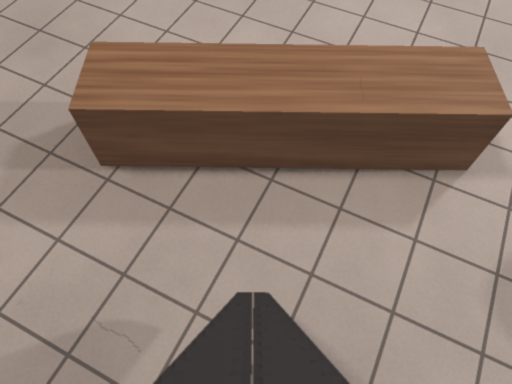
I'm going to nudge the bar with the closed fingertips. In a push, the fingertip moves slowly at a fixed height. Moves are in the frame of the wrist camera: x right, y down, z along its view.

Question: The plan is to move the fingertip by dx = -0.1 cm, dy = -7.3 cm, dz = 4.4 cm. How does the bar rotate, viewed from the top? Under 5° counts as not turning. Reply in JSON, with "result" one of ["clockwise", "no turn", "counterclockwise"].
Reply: {"result": "clockwise"}
